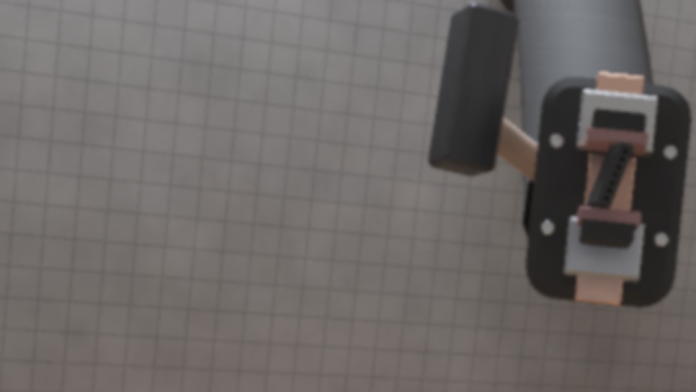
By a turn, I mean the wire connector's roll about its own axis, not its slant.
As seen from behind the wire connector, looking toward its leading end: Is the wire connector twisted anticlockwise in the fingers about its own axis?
Yes
